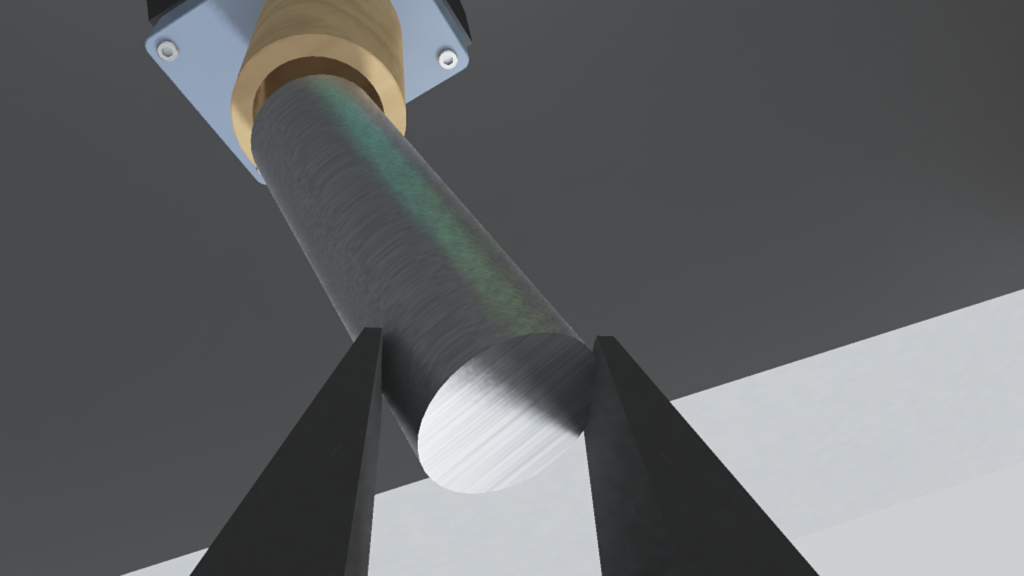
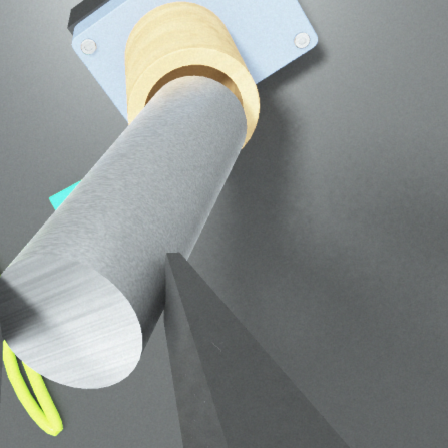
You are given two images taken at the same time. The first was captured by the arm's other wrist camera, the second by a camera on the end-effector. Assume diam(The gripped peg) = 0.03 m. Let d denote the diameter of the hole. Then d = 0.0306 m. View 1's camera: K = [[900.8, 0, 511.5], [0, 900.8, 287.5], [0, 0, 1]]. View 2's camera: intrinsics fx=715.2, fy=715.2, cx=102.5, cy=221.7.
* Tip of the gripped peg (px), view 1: (317, 138)
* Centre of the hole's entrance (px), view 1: (319, 119)
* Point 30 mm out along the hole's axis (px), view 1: (310, 178)
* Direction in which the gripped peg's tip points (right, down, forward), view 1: [-0.44, -0.53, 0.72]
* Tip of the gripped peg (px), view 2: (196, 125)
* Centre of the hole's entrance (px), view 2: (193, 112)
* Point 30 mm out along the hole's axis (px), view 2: (204, 154)
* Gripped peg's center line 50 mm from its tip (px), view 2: (145, 202)
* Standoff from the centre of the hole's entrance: 10 mm
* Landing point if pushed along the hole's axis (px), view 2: (192, 112)
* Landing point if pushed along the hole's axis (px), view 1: (320, 120)
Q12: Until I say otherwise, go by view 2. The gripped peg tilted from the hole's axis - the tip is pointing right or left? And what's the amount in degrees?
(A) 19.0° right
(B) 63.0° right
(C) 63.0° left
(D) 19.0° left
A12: A
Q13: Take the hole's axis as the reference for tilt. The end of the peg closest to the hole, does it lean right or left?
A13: It leans right.
